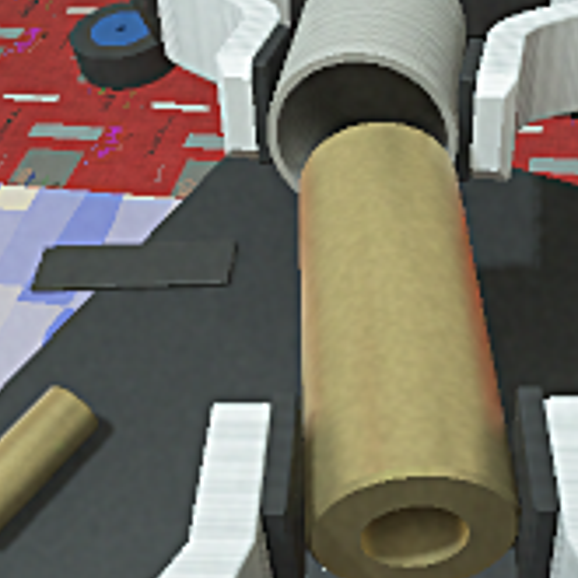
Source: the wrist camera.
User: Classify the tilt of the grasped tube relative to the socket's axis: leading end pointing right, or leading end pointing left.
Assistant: Left
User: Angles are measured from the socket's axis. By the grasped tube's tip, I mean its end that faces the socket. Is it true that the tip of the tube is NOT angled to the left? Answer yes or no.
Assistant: no
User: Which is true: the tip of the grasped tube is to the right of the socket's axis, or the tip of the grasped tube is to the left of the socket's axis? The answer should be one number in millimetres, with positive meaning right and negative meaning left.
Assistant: 3.5
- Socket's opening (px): (361, 141)
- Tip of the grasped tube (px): (378, 190)
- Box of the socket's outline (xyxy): [276, 61, 447, 212]
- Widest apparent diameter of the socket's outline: 173 px
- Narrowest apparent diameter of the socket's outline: 148 px
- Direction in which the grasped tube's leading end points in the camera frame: [-0.07, -0.73, 0.68]
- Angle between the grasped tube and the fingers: 5 degrees
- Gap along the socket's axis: 11.0 mm
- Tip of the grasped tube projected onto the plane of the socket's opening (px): (386, 145)
